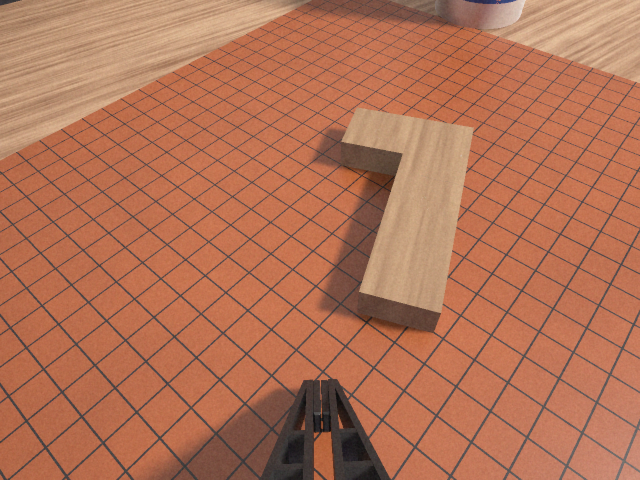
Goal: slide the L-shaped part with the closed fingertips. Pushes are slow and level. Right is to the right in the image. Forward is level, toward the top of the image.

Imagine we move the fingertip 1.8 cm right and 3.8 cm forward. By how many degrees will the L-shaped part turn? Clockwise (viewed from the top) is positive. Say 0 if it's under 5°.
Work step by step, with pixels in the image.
The push goes from (320, 388) to (374, 278).
In the image, it goes mostly up.
The center of mass is at (411, 192).
The push's line passes through the center of mass.
Pushing up, through the center of mass, slides it with almost no turn.
Answer: 0
